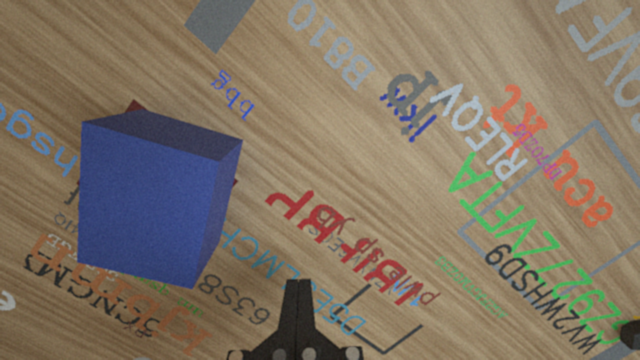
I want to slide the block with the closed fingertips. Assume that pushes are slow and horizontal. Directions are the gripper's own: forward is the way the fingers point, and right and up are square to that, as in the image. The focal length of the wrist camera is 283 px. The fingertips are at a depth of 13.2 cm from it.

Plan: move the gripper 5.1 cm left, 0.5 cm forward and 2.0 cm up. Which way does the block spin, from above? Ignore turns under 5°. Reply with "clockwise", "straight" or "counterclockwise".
clockwise

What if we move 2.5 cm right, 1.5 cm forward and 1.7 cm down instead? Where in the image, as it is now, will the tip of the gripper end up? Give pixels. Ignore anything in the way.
[348, 283]
